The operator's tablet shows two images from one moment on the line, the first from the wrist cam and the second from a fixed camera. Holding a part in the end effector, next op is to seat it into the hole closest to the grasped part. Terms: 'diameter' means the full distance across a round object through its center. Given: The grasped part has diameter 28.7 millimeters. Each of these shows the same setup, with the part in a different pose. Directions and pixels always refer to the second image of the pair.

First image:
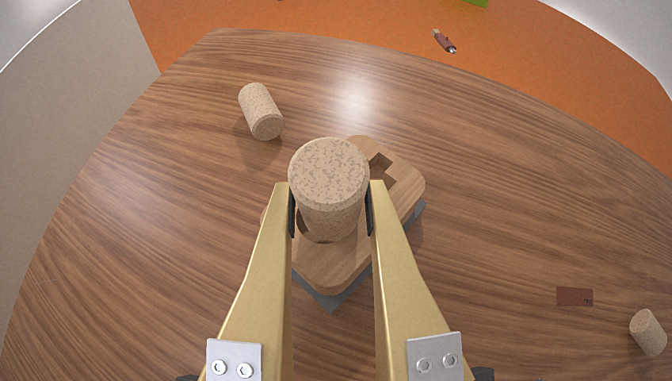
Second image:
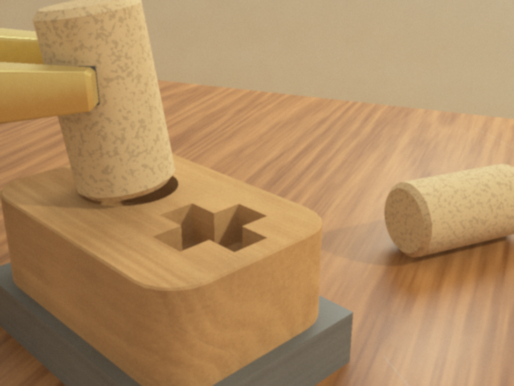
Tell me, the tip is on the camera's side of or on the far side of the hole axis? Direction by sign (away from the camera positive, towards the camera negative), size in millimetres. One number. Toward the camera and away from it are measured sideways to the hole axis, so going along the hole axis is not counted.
-4

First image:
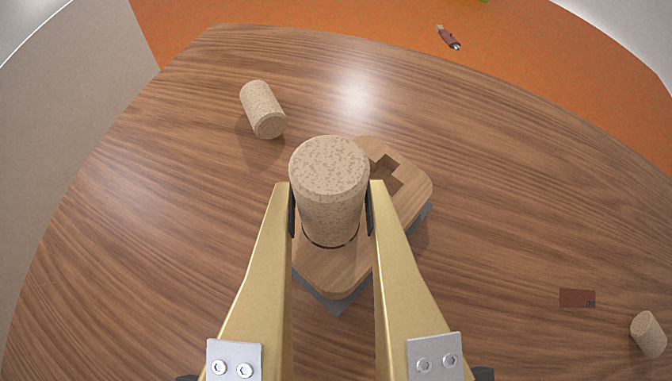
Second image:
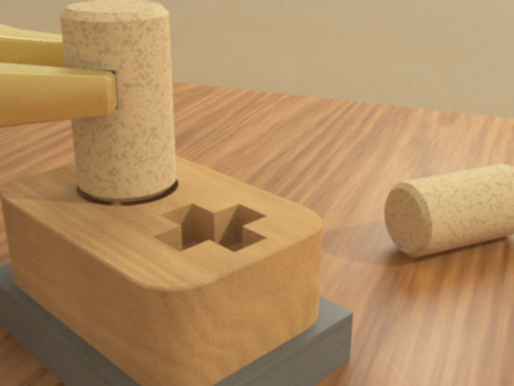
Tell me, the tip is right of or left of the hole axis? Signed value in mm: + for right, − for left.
0
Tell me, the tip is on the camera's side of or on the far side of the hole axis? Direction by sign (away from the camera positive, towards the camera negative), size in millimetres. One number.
0

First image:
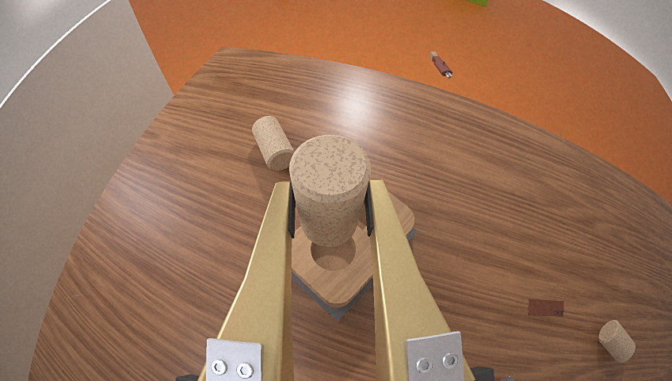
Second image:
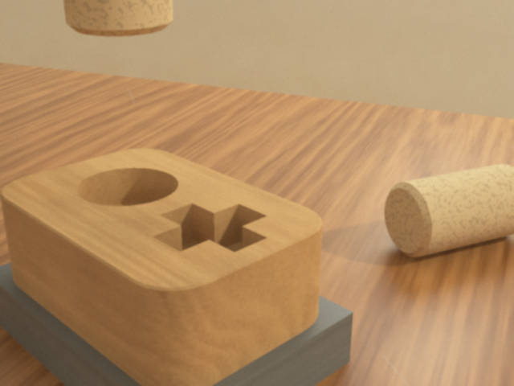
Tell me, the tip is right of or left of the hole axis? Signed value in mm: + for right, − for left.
1
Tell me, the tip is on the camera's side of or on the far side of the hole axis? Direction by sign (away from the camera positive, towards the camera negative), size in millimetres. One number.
2

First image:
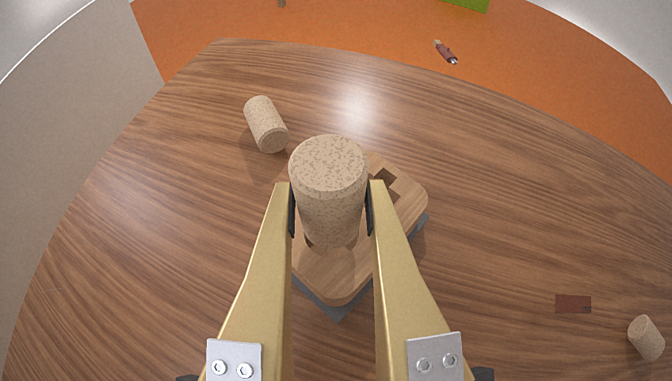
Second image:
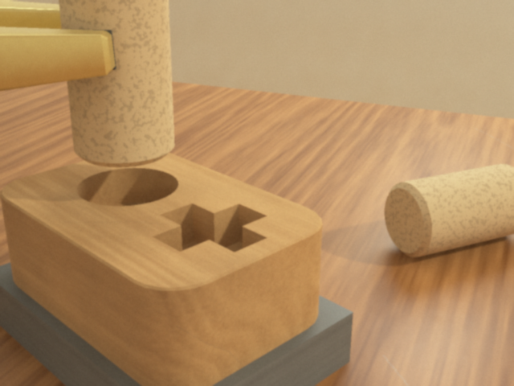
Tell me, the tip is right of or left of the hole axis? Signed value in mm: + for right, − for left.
0
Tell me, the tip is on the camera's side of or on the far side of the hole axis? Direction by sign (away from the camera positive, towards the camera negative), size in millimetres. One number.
0

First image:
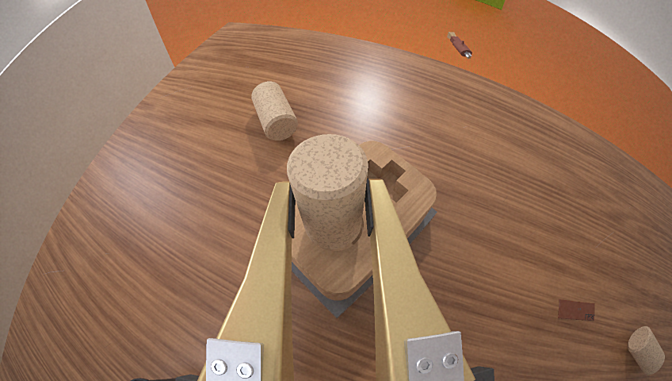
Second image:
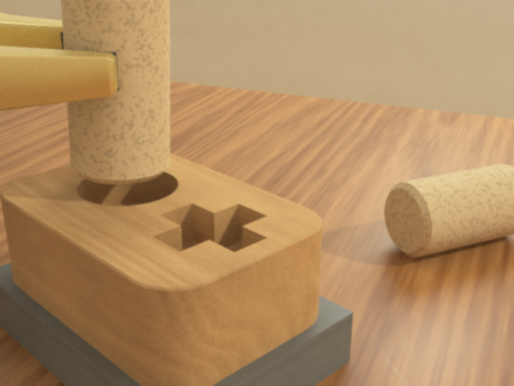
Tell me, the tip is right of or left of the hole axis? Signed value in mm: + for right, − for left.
-2
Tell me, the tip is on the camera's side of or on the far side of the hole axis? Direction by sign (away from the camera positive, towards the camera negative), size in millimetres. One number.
1
